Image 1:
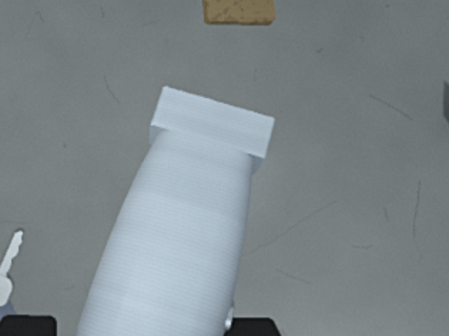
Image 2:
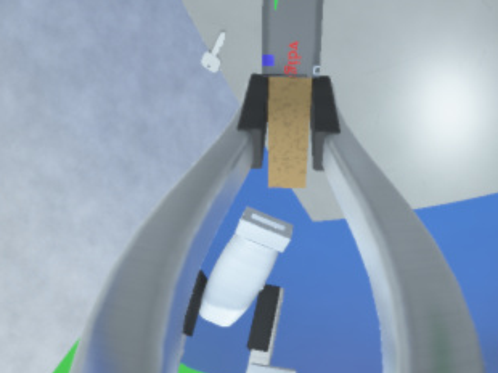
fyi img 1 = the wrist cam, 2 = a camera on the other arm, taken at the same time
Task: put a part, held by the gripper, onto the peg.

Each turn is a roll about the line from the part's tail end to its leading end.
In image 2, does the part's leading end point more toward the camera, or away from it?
toward
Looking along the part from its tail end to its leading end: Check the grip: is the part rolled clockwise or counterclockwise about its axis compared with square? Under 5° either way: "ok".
ok
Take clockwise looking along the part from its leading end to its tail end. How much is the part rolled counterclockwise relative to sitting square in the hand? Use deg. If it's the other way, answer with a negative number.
1
